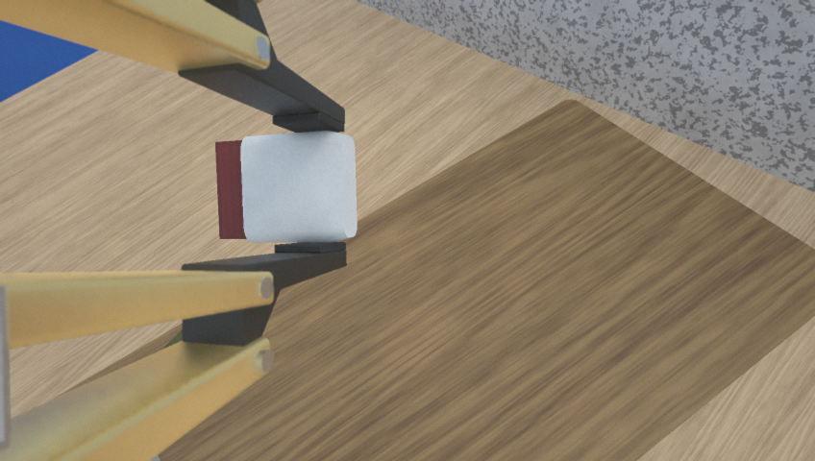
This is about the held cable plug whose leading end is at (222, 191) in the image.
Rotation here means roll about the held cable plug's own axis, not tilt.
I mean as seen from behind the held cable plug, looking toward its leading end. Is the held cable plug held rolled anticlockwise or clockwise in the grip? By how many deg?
anticlockwise, 2°
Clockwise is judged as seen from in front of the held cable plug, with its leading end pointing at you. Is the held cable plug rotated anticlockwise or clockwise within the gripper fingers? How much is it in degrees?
clockwise, 2°
